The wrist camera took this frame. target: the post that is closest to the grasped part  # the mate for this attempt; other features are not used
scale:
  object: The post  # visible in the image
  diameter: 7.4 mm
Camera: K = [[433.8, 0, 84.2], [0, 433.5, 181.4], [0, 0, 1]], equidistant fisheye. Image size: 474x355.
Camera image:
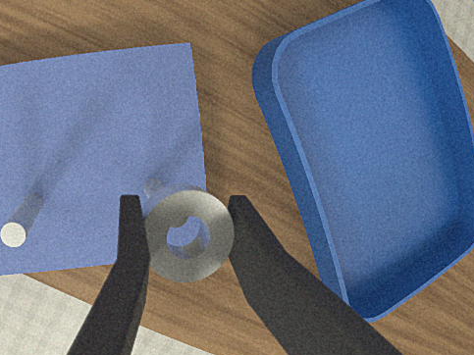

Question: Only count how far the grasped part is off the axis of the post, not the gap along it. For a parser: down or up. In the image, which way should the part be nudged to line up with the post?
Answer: up

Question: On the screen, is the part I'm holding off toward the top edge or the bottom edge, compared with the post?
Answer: bottom

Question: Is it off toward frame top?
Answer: No
